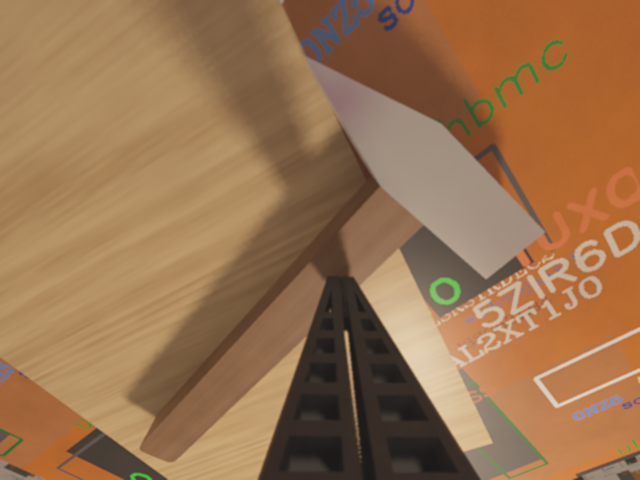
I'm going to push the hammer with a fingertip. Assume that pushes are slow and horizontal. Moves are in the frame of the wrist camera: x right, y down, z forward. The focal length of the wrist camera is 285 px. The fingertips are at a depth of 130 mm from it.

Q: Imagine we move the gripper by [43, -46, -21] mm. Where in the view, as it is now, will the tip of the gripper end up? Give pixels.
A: [455, 171]

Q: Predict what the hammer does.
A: It slides along with almost no turn.
